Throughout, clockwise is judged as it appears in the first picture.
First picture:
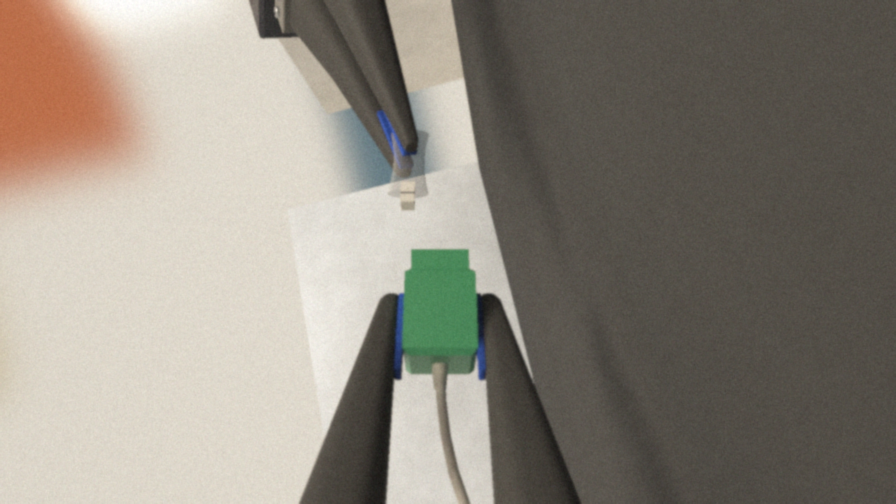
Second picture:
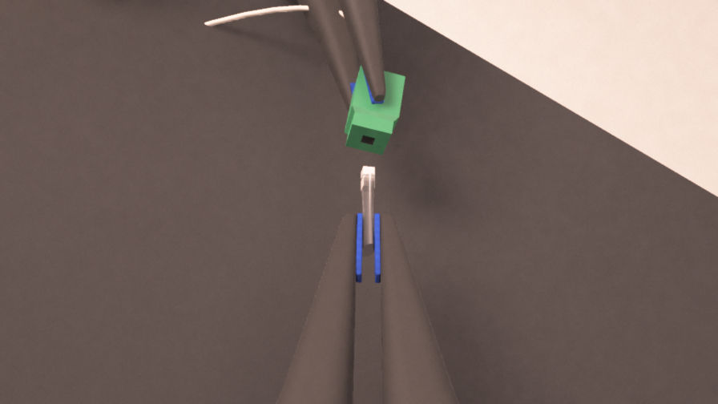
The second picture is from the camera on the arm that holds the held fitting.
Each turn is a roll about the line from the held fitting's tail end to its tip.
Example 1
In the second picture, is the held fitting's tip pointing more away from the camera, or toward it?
away
